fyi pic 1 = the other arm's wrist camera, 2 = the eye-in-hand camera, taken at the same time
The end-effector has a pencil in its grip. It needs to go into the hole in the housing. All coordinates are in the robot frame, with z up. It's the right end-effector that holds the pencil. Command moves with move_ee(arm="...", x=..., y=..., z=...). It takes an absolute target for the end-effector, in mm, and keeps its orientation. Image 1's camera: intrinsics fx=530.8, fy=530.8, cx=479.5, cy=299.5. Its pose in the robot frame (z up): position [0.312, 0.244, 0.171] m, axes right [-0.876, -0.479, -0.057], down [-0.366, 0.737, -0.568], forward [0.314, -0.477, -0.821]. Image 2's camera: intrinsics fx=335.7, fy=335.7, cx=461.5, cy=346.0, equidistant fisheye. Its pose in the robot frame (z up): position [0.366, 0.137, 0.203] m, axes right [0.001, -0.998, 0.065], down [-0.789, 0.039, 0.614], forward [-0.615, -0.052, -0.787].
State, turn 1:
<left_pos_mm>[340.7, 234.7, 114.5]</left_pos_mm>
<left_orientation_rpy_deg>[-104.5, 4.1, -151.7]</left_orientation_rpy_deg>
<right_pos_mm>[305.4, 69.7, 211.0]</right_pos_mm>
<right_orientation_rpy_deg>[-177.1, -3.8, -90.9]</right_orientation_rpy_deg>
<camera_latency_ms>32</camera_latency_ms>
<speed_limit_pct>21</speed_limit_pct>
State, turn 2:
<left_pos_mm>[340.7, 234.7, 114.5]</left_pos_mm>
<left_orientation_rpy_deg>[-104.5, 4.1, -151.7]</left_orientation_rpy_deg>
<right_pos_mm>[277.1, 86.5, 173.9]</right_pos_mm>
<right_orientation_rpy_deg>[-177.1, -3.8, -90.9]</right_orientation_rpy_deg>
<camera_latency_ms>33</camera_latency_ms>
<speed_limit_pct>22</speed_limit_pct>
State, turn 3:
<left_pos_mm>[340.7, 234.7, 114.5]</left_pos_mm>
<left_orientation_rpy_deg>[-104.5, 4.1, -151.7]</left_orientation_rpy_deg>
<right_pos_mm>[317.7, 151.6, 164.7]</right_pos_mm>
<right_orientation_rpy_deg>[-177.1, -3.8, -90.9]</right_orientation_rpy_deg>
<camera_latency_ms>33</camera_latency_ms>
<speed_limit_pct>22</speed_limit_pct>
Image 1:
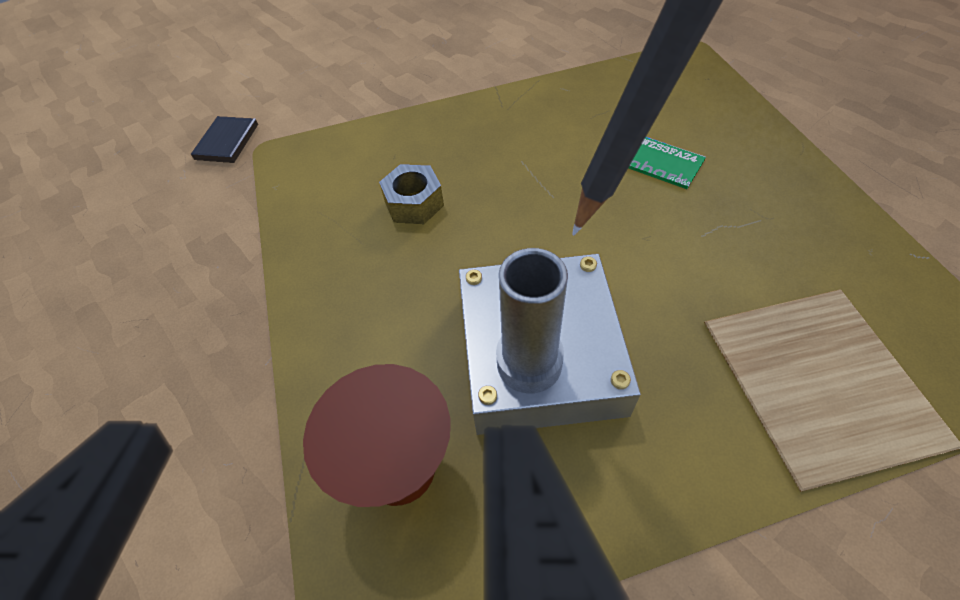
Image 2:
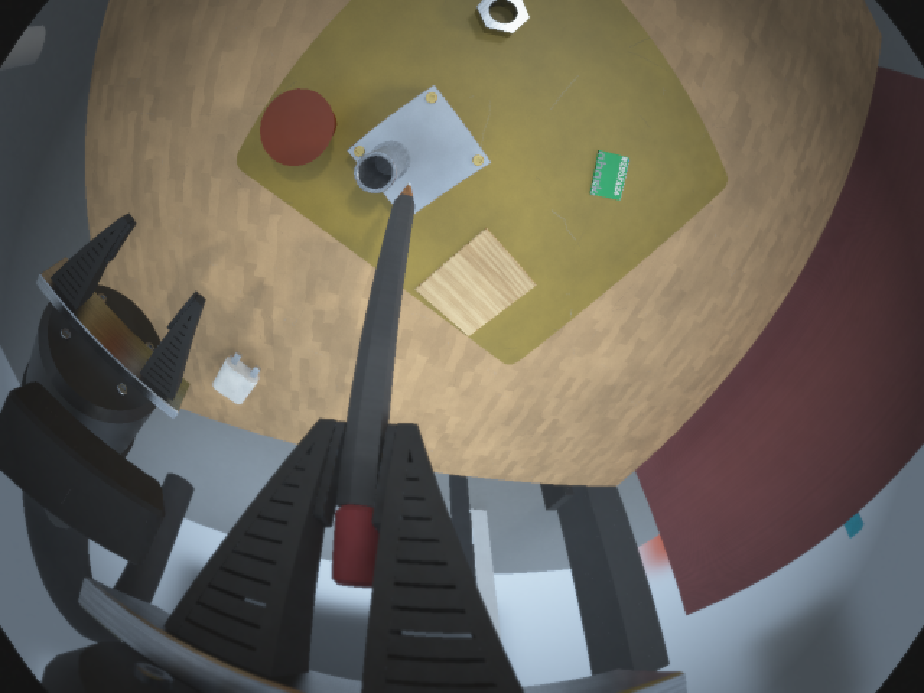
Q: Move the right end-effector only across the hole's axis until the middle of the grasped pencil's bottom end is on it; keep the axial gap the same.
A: move_ee(arm="right", x=322.8, y=166.3, z=164.7)
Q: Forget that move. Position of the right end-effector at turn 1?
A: [305.4, 69.7, 211.0]
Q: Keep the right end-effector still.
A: move_ee(arm="right", x=317.7, y=151.6, z=164.7)
